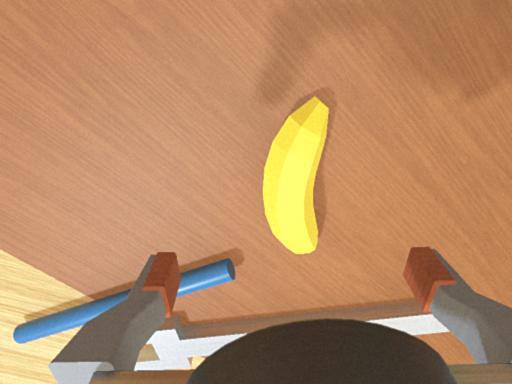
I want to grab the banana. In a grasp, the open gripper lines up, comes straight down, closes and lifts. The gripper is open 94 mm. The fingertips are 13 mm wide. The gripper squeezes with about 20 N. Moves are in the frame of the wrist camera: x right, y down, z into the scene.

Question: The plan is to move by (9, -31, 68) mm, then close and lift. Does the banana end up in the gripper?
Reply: Yes
